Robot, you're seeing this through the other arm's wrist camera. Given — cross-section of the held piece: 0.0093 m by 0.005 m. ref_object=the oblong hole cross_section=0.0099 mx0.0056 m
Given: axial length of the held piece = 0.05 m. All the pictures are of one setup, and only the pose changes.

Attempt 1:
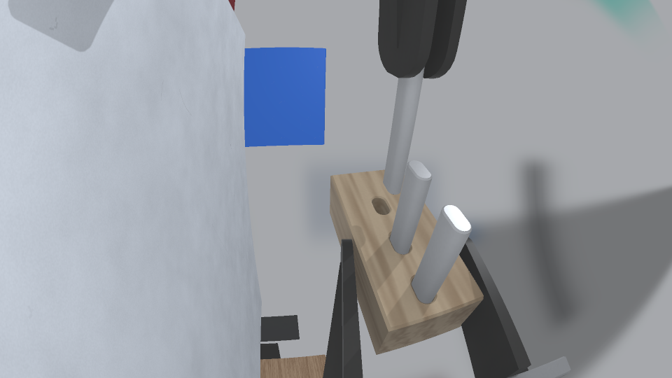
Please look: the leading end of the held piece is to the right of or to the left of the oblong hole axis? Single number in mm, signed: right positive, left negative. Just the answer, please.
2.7
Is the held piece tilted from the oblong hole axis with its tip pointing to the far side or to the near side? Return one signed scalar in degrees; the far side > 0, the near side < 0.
0
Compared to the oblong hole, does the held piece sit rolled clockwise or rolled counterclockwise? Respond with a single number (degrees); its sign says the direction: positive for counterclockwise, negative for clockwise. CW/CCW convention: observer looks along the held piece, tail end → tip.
-1
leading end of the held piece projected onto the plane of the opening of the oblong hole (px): (387, 205)

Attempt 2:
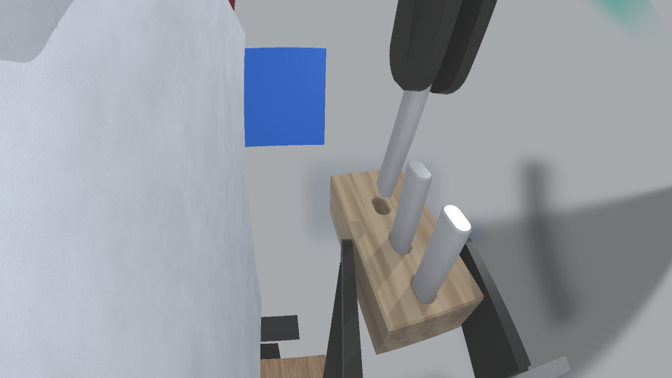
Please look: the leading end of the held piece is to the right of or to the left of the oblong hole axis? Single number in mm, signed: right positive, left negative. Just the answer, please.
0.1
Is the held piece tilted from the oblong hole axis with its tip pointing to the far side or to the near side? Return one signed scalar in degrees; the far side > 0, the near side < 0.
6
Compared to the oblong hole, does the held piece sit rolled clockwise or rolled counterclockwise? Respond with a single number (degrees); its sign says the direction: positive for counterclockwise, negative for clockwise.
-8
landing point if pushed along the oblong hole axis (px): (381, 204)

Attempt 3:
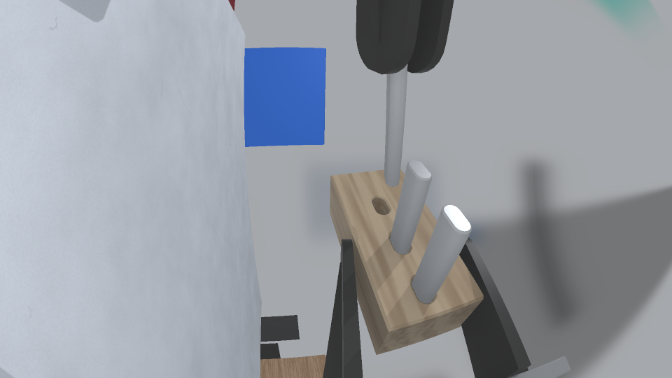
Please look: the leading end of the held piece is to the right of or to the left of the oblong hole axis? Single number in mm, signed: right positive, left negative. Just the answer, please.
2.1
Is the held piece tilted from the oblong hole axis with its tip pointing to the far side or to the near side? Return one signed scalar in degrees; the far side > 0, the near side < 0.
7
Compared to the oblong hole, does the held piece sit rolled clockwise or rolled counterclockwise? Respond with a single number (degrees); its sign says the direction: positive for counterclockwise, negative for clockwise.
-13
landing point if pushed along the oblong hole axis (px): (387, 200)

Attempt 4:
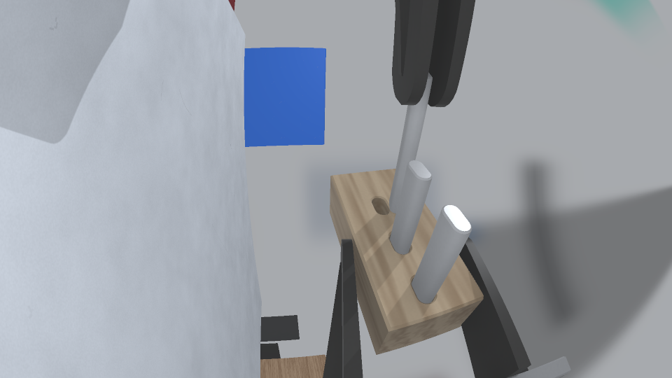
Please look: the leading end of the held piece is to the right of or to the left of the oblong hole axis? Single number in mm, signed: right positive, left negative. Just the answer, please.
5.6
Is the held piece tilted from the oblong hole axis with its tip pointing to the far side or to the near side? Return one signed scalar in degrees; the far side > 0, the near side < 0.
0
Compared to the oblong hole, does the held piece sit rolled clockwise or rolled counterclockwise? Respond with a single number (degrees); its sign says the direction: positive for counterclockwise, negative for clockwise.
-20
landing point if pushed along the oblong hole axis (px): (395, 208)

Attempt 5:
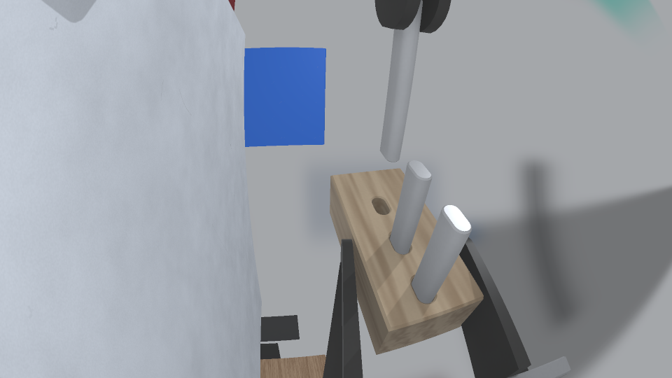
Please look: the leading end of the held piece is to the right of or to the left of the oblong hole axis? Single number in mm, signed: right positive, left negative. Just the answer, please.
0.0
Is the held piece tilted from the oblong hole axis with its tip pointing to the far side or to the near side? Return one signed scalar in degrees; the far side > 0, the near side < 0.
0
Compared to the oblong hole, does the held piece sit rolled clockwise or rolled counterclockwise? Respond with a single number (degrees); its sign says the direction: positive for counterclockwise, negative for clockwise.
0
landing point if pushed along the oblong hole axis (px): (380, 205)

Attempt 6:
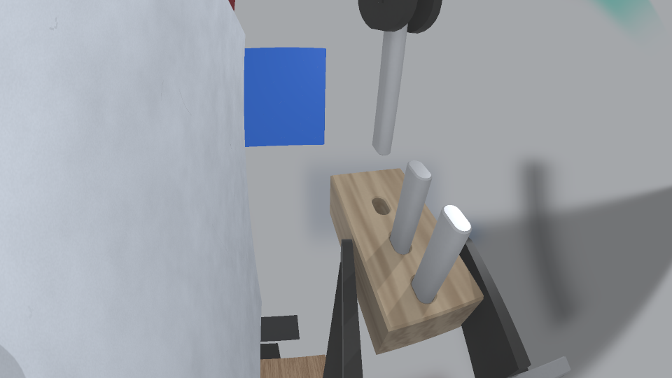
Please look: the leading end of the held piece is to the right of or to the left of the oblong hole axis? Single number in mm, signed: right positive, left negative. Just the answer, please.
-3.1
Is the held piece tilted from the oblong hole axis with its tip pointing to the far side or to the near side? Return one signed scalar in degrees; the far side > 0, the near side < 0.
0
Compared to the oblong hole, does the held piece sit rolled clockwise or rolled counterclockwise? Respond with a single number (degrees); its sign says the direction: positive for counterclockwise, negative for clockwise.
0
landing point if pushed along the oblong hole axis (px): (374, 195)

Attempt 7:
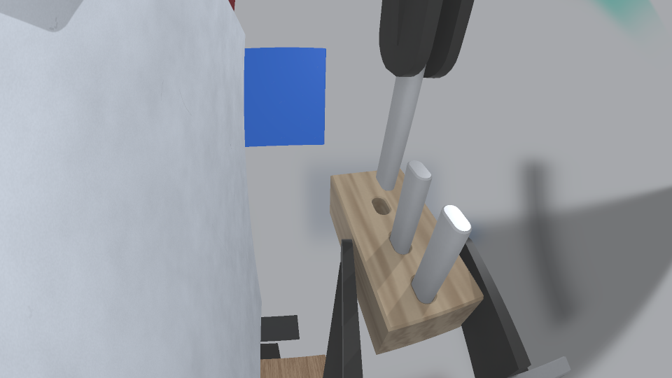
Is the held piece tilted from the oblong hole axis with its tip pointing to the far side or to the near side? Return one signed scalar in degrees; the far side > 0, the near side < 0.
5
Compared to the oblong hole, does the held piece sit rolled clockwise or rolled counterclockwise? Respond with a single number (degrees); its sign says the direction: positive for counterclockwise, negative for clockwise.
3
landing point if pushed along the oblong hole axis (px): (380, 204)

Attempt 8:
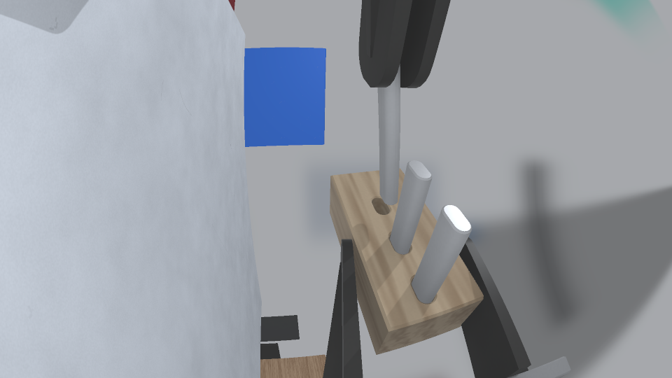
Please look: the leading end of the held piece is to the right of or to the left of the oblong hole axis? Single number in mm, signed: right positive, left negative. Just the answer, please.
2.3
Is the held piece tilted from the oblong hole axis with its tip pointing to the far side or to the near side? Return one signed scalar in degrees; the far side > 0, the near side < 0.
-1
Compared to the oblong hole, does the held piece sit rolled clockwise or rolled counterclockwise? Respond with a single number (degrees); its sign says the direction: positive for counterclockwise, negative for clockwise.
-2
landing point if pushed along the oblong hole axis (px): (385, 211)
